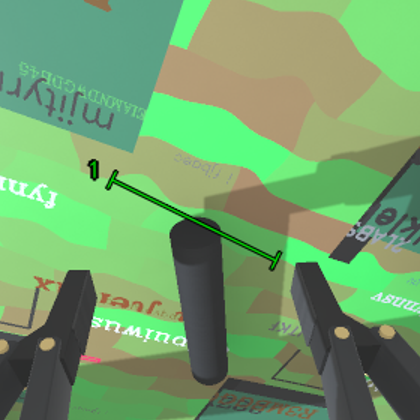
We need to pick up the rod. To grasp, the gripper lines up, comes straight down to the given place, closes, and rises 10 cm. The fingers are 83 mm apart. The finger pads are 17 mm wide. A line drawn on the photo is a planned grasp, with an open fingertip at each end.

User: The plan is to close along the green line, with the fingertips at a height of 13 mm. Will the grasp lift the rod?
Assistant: No
